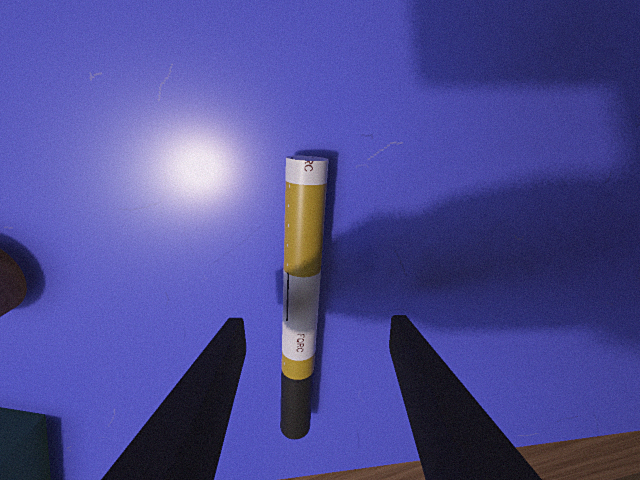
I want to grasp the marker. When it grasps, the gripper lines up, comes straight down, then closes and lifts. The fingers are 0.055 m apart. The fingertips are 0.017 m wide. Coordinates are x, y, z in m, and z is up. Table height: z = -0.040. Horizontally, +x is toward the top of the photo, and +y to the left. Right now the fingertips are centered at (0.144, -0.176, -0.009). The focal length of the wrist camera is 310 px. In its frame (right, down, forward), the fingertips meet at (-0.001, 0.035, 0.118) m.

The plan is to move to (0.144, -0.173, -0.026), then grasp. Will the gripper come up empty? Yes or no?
Yes
